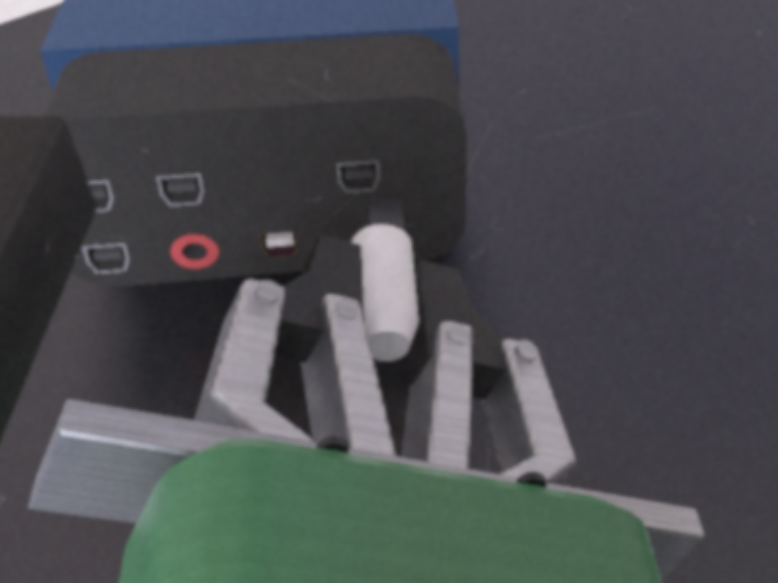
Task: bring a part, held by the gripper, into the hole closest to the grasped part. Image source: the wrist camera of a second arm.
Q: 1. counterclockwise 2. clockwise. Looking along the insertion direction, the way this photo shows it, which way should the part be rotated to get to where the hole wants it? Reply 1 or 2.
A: 1
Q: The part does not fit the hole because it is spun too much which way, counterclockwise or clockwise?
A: clockwise
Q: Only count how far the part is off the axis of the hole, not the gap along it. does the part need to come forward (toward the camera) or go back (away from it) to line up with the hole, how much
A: back, 3.7 mm
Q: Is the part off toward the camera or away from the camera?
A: toward the camera
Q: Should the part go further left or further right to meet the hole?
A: left
